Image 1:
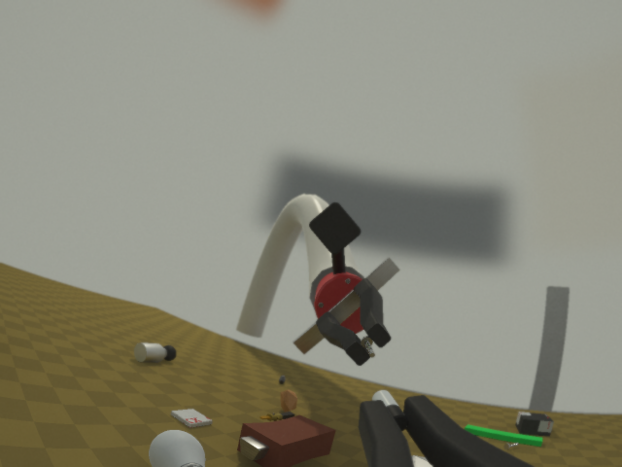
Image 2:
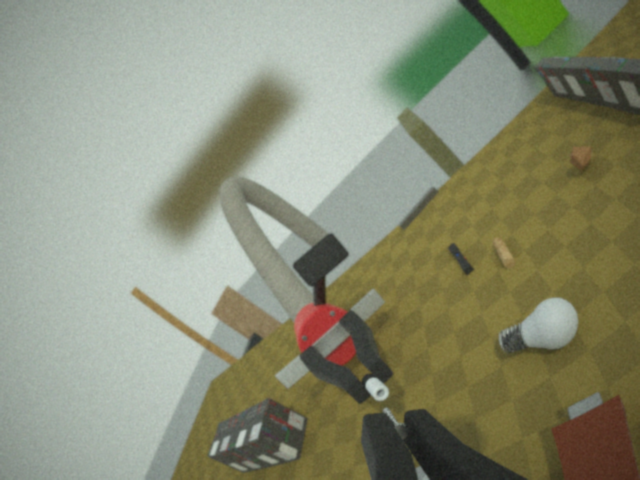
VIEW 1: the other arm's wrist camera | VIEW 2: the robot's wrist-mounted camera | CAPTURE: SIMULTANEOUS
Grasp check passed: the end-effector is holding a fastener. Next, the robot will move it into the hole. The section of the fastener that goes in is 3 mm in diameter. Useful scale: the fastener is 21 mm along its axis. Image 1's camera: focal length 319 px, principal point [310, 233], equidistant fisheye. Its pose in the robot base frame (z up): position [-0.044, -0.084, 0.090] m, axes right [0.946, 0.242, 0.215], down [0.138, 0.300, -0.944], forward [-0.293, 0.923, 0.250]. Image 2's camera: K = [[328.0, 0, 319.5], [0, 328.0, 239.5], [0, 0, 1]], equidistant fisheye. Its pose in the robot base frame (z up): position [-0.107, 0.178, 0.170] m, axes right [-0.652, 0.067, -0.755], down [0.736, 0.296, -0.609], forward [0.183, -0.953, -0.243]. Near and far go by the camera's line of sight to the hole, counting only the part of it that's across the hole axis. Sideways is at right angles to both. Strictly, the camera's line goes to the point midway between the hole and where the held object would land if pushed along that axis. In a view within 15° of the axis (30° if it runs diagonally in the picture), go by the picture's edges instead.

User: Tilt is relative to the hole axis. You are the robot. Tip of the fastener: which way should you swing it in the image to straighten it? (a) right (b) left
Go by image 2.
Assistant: b
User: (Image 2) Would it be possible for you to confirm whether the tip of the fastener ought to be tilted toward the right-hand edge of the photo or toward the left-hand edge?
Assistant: It ought to be tilted toward the left-hand edge.
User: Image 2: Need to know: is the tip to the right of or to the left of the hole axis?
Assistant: Left
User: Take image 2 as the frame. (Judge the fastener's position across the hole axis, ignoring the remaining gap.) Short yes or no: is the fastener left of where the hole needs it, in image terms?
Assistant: Yes
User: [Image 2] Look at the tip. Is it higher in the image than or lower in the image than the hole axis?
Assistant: Higher
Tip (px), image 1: [372, 355]
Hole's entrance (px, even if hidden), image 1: [381, 398]
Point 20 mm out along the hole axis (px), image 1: [370, 381]
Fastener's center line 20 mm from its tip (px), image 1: [366, 342]
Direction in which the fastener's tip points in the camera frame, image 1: [-0.01, 0.02, -1.00]
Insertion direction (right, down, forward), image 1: [0.07, -0.05, -1.00]
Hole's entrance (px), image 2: [381, 393]
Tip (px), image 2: [386, 410]
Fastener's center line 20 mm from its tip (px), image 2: [398, 431]
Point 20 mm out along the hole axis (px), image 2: [395, 407]
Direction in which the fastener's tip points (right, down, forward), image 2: [-0.04, 0.10, 0.99]
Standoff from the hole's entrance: 31.9 mm
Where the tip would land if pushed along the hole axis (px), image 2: [365, 386]
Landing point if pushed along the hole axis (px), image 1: [390, 378]
